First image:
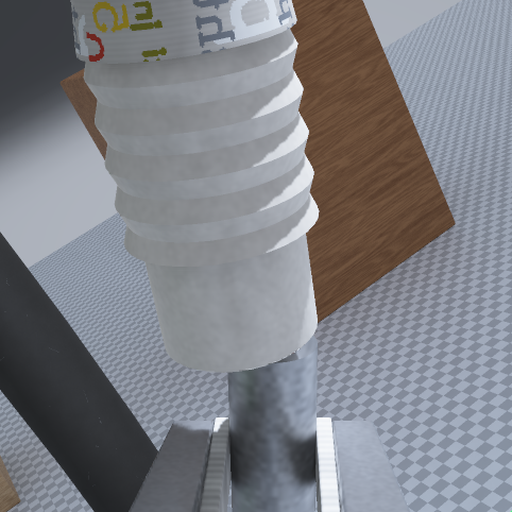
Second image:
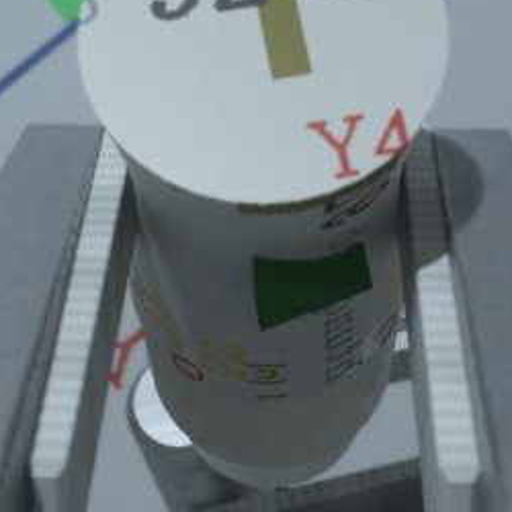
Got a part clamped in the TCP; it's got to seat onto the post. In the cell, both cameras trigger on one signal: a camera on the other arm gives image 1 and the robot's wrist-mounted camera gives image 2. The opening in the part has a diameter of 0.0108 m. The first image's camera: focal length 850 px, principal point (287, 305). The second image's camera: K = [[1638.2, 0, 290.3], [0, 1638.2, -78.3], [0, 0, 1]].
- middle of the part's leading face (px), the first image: (241, 332)
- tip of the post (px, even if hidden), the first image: (272, 335)
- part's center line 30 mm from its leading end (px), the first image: (187, 40)
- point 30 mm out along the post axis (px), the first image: (270, 68)
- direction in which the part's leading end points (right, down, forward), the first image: [0.13, 0.88, 0.46]
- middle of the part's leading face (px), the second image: (272, 391)
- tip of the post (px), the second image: (182, 398)
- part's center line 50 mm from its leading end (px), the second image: (265, 139)
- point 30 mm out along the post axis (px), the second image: (118, 232)
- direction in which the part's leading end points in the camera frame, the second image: [0.00, 0.54, 0.84]
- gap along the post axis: 4 mm
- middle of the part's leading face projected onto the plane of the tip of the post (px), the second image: (277, 410)
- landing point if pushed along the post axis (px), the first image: (242, 366)
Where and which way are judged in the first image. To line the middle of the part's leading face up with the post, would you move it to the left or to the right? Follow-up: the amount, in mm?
right, 3 mm
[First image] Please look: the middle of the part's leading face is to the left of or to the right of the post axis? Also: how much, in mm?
left, 3 mm
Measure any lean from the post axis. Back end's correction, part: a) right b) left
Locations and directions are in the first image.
a
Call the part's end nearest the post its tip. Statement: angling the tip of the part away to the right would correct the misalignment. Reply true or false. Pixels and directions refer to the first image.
false
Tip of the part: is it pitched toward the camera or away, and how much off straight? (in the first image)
Away, 5°
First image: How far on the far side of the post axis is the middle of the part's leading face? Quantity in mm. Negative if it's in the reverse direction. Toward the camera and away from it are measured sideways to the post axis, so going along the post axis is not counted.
-8
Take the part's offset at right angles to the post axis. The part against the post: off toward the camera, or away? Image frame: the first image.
toward the camera
